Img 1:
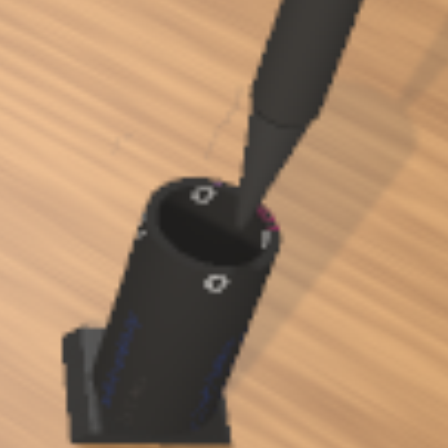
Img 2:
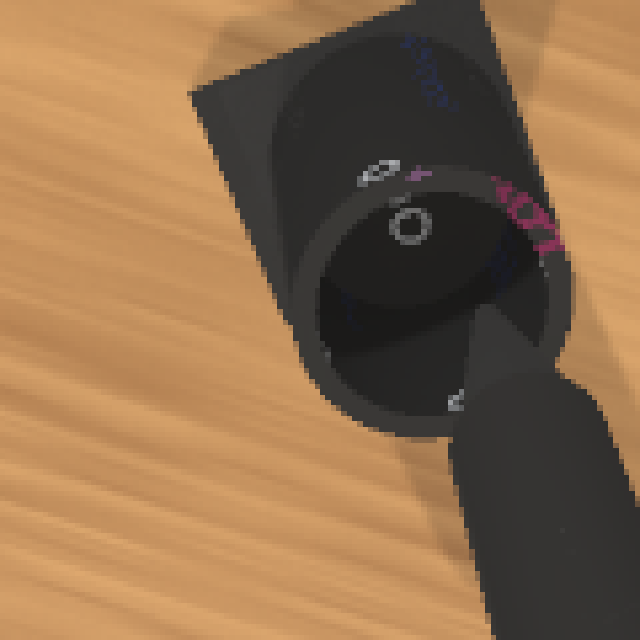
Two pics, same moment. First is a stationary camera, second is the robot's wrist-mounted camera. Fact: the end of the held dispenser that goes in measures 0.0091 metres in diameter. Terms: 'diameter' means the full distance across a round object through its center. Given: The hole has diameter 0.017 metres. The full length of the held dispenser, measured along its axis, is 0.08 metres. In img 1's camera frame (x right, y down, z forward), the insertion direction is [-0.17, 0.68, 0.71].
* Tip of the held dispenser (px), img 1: (240, 224)
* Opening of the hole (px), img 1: (212, 225)
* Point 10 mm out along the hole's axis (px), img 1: (230, 176)
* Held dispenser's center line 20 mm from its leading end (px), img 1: (277, 123)
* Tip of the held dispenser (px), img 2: (486, 315)
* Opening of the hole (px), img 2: (432, 306)
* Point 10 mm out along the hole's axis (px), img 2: (446, 357)
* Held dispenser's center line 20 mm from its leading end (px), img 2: (520, 422)
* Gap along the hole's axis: 2 mm
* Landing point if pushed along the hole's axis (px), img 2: (483, 305)
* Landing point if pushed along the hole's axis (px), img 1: (236, 234)

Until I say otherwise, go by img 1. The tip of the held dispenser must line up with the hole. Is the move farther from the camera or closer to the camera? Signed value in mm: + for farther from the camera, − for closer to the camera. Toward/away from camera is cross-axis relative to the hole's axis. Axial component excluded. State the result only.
0

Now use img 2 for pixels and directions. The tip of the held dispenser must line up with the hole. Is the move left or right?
Left

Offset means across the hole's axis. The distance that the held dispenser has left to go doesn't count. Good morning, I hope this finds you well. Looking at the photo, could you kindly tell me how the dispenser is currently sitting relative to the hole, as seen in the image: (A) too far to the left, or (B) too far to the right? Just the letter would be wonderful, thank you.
B
